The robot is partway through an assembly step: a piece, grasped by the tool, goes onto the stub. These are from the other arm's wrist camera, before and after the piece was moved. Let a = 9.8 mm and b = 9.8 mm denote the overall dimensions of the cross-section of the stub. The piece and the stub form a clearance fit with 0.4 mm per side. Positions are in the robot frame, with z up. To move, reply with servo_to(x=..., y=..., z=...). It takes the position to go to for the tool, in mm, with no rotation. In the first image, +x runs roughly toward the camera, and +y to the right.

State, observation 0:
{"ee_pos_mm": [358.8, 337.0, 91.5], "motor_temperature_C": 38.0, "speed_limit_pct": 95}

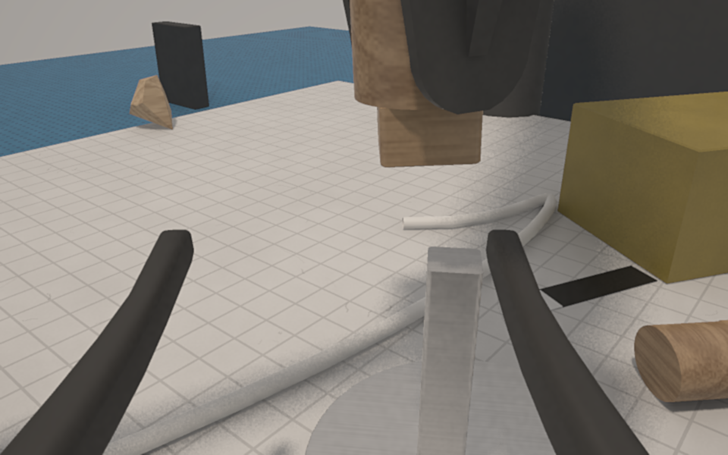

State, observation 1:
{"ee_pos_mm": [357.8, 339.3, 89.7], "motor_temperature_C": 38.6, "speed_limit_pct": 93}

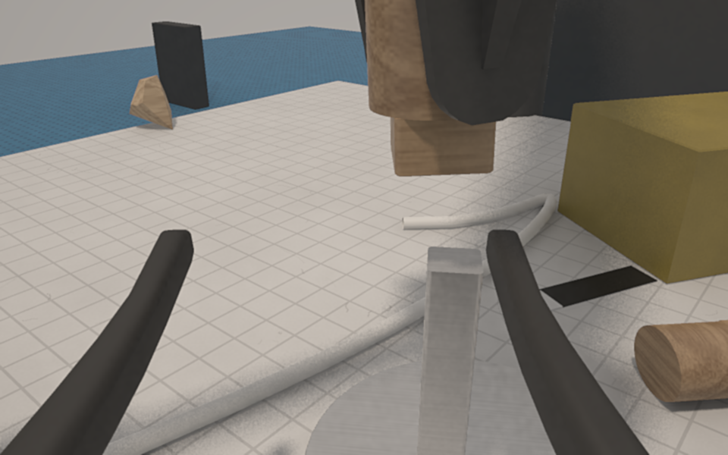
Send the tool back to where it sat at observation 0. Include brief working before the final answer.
Now at [357.8, 339.3, 89.7]
Move by [1.0, -2.3, 1.8]
x: 357.8 + 1.0 = 358.8
y: 339.3 - 2.3 = 337.0
z: 89.7 + 1.8 = 91.5
Answer: servo_to(x=358.8, y=337.0, z=91.5)
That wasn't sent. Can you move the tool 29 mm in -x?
servo_to(x=328.8, y=339.3, z=89.7)
